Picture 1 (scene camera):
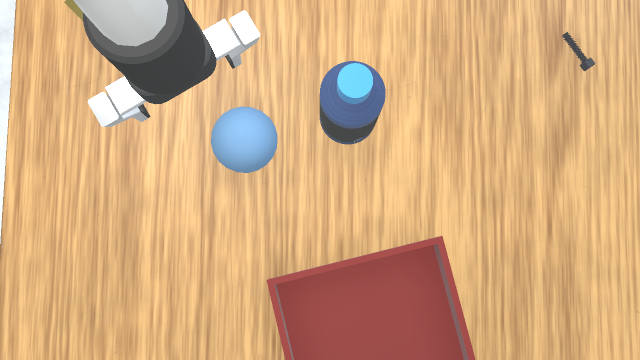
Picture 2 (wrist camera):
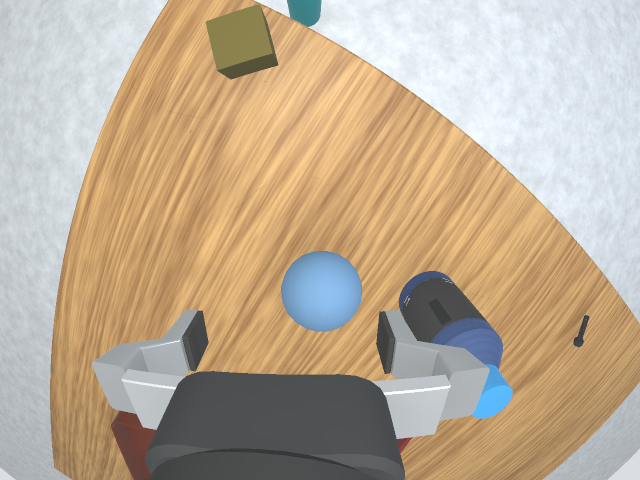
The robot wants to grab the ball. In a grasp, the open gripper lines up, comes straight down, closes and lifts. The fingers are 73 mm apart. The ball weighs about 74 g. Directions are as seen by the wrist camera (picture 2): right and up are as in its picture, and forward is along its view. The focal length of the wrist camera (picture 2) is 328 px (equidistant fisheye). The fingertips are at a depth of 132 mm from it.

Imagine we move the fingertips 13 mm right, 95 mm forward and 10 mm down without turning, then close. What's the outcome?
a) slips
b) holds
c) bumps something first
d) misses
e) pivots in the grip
a
